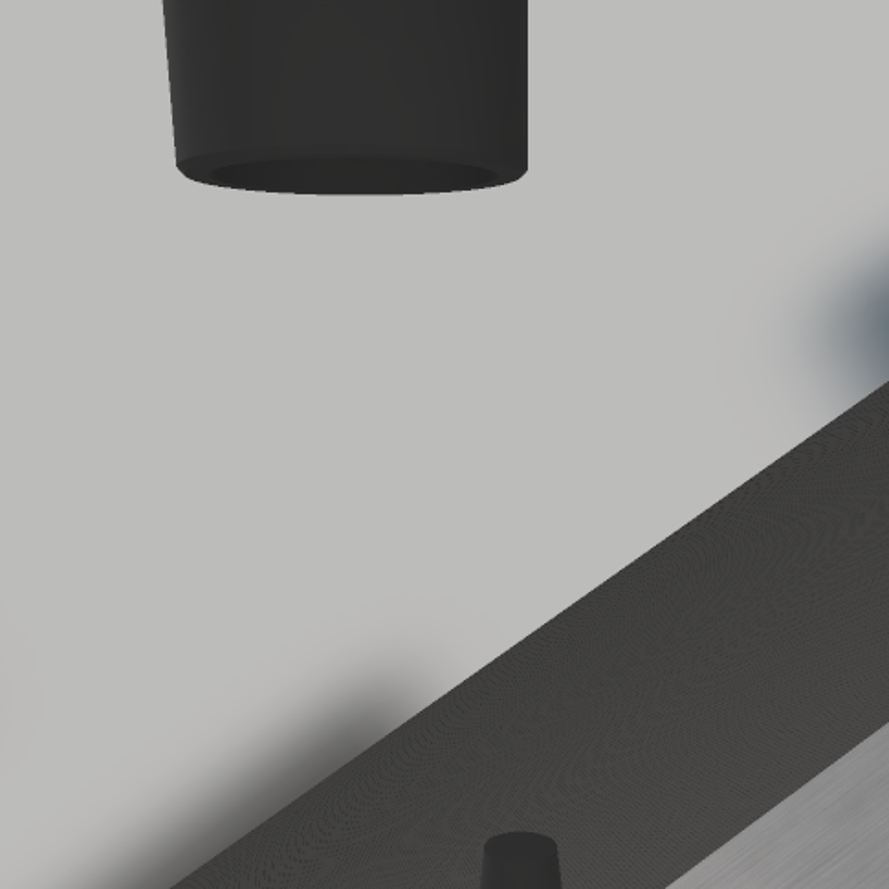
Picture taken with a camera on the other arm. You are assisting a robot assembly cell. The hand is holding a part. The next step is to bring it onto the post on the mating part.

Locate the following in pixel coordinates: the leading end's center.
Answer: (355, 177)
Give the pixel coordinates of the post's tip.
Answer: (520, 846)
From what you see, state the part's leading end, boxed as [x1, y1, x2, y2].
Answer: [177, 153, 528, 195]
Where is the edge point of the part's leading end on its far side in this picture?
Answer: (365, 196)
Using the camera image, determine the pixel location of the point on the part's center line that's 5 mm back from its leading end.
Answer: (350, 59)
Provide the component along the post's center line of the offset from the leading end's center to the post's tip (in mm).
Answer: 32 mm
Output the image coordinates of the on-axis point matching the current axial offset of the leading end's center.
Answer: (515, 161)
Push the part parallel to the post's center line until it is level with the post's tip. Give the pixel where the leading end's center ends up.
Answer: (382, 807)
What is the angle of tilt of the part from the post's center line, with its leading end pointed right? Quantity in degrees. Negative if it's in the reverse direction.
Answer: 0
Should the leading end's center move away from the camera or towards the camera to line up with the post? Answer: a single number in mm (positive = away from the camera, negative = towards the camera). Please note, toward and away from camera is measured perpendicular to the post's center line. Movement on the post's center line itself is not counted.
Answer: -6
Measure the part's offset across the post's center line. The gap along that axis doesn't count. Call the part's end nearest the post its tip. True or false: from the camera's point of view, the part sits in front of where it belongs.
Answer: False
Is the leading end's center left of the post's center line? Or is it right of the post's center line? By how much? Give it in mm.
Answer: Left, 7 mm
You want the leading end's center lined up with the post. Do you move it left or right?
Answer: Right
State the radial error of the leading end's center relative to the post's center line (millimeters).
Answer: 9 mm
